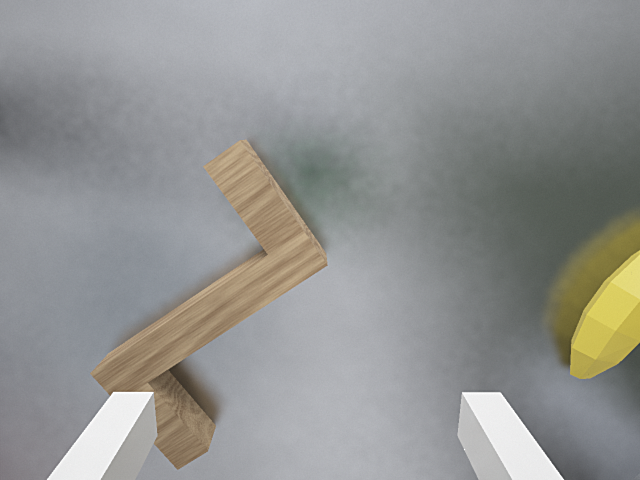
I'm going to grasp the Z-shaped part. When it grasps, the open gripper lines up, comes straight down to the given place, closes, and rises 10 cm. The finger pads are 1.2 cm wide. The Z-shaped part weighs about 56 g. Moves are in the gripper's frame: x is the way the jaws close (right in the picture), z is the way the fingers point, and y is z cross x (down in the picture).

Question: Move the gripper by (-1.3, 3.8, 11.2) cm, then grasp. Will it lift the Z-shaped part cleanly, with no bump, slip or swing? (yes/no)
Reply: no
